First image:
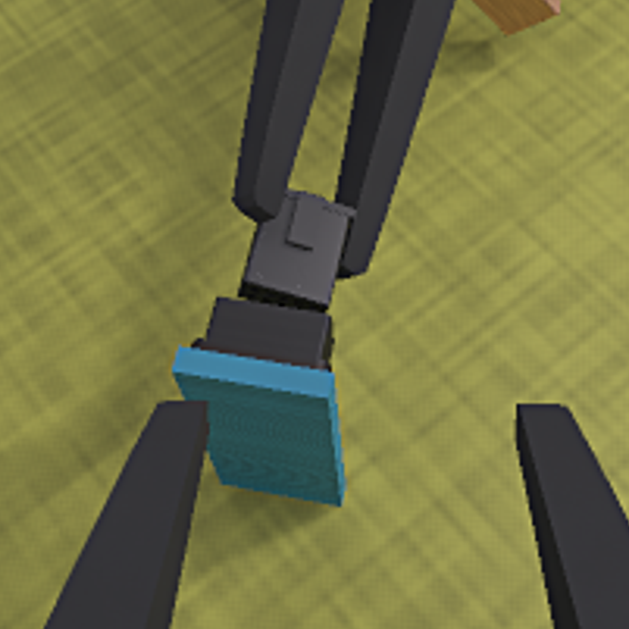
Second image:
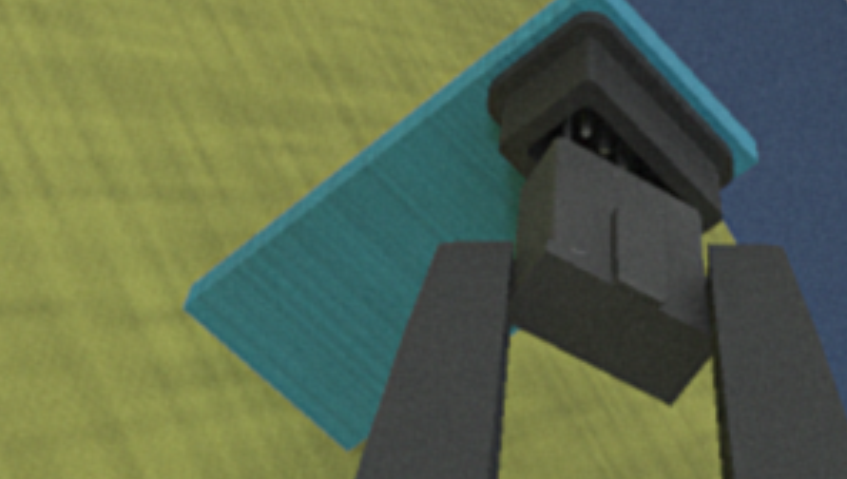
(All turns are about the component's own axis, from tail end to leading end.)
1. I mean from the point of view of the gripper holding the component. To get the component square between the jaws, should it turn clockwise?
no
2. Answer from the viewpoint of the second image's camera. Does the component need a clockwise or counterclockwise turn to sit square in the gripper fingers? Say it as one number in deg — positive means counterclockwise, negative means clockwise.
+32
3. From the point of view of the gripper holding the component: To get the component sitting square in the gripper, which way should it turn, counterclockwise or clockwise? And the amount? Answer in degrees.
counterclockwise, 32°
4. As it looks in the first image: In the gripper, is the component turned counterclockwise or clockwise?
counterclockwise
